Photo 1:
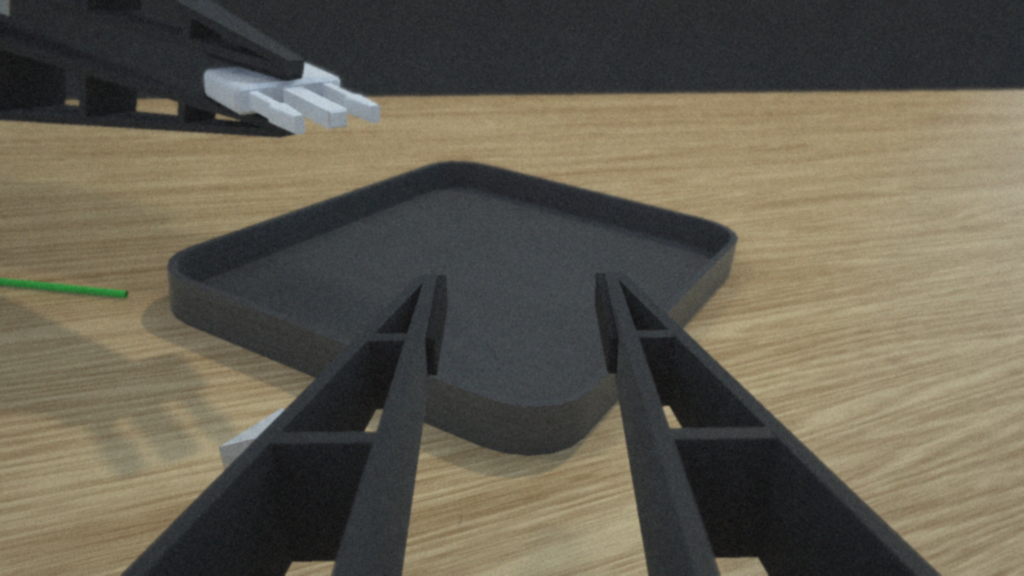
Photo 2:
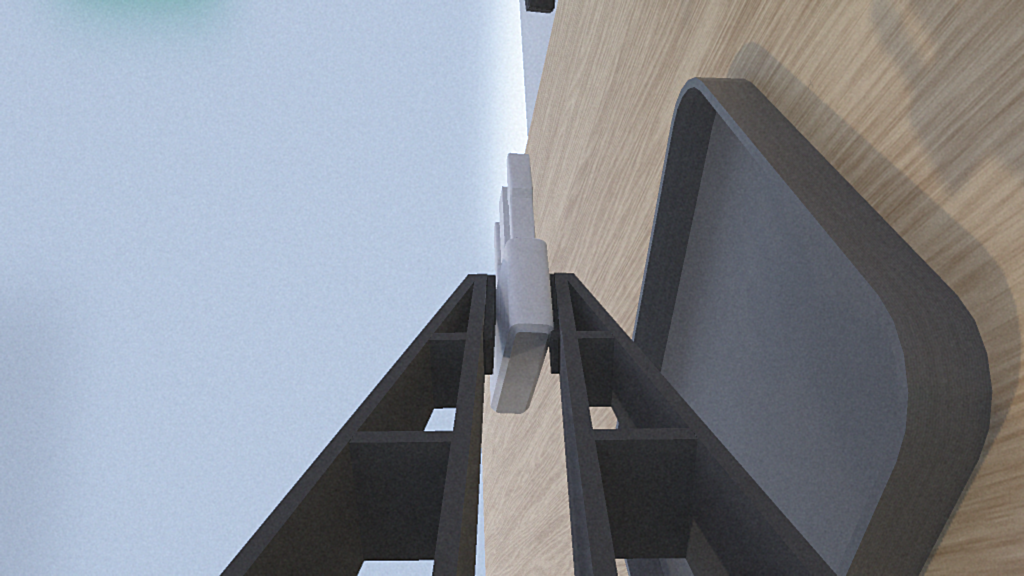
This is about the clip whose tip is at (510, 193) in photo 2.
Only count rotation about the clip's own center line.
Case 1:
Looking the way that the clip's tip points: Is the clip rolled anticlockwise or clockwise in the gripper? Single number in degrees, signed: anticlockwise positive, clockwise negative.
-9
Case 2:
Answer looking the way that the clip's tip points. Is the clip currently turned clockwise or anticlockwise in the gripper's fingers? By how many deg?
clockwise, 9°
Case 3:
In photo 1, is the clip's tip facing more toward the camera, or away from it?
toward
